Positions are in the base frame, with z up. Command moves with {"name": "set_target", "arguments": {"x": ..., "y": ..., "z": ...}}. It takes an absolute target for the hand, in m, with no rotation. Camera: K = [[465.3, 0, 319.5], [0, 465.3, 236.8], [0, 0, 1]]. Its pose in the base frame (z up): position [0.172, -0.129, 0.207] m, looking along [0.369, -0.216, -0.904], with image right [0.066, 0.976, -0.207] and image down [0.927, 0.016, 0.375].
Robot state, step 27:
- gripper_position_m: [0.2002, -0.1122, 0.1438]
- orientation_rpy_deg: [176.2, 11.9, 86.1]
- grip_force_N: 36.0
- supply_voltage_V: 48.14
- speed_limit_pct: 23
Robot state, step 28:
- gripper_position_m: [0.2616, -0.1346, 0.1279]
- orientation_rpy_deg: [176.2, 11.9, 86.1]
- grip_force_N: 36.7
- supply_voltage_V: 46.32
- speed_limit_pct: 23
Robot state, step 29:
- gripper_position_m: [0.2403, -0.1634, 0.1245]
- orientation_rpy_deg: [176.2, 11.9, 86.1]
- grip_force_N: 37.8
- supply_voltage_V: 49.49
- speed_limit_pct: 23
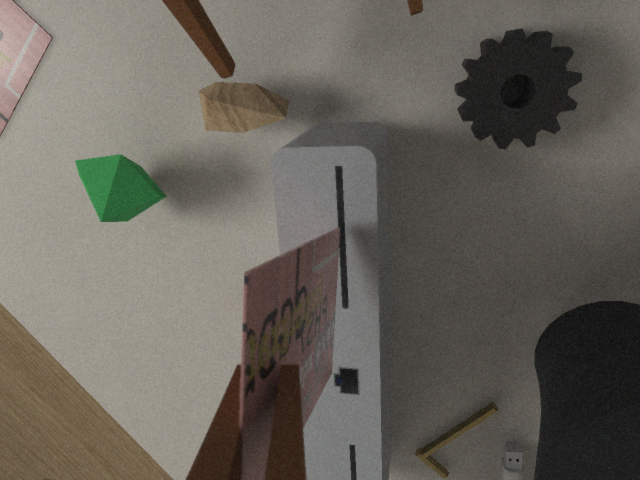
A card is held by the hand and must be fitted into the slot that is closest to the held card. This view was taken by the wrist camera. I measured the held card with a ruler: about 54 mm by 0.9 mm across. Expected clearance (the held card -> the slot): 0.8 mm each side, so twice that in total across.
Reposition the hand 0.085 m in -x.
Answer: {"name": "set_target", "arguments": {"x": 0.1553, "y": -0.1634, "z": 0.1245}}

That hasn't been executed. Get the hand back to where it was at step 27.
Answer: {"name": "set_target", "arguments": {"x": 0.2002, "y": -0.1122, "z": 0.1438}}
